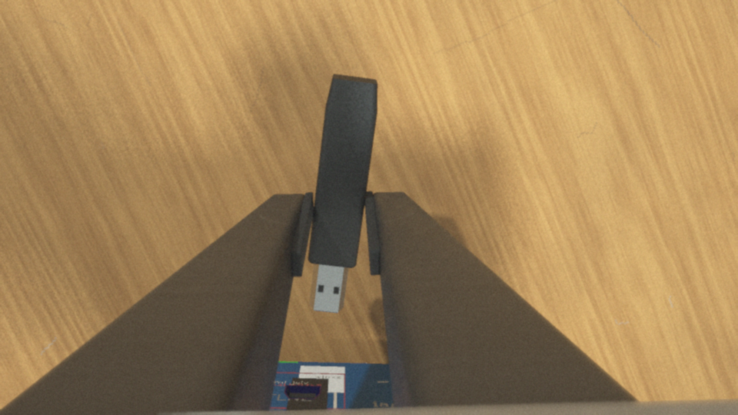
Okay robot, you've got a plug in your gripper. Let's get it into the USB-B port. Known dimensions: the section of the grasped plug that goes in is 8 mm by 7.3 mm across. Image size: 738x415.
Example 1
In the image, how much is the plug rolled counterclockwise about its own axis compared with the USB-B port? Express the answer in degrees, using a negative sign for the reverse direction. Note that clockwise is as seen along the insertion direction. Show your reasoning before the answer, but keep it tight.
Across its leading end, its midline runs from [309, 303] to [343, 307]
Matched to the USB-B port, that would run from [309, 303] to [343, 307]
So it's rolled about 0°
Answer: 0

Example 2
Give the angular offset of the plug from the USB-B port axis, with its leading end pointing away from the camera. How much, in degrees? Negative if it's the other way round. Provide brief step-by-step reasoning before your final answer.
If it were straight, the plug would be seen about 74° from end-on
It's seen about 65° from end-on
Its rear end leans 74 - 65 = 9° toward the camera, so its leading end points away from the camera
Answer: 9

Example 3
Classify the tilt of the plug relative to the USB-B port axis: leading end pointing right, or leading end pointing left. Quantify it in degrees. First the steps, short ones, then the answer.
Leading end at [326, 305]
50 mm back along its center line: [353, 92]
If it were straight, that would be at [333, 88]
The difference has a component of 19.0 px right
At about 4.58 px/mm, that's 19.0 / 4.58 = 4.1 mm
Its rear end leans asin(4.1 / 50) = 5° that way, so its leading end points left
Answer: Left, 5 deg

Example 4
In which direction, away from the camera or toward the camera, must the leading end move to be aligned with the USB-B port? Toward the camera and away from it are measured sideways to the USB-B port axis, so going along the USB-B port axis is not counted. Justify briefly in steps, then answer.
Leading end at [326, 305], USB-B port at [302, 392]
Gap along the axis ≈ 24.3 mm
Pushed straight in, it lands at [323, 404]
Its miss has a component of 12.4 px toward the camera
Scale that way ≈ 1.68 px/mm
Offset = 12.4 / 1.68 = 7.4 mm
Answer: Away
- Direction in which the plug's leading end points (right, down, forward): [-0.13, 0.95, 0.29]
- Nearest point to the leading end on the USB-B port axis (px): [305, 296]
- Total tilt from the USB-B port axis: 11 deg
